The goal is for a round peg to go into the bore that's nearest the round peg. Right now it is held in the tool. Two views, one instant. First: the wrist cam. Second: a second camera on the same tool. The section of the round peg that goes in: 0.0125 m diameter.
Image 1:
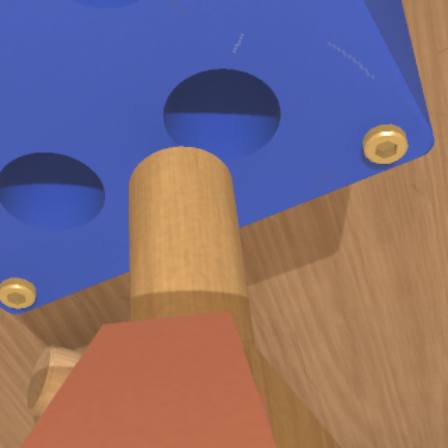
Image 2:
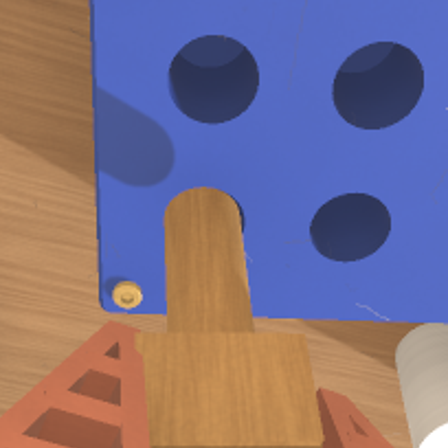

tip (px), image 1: (180, 188)
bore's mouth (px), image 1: (221, 116)
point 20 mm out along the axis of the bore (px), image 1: (224, 235)
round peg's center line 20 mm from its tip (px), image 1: (190, 309)
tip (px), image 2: (201, 218)
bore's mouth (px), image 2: (204, 223)
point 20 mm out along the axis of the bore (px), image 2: (206, 290)
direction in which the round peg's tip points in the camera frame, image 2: [-0.03, -0.74, 0.67]
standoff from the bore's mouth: 8.6 mm
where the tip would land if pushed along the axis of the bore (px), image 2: (201, 191)
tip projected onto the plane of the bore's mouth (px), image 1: (181, 141)

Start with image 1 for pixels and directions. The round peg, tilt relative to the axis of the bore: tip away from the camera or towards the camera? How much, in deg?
away, 4.7°

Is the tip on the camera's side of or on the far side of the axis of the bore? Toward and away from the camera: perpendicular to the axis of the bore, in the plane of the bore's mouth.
far side

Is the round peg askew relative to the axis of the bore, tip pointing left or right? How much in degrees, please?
left, 3.7°

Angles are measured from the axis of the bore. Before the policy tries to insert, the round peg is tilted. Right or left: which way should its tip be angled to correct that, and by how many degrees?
Right, 3.7 degrees
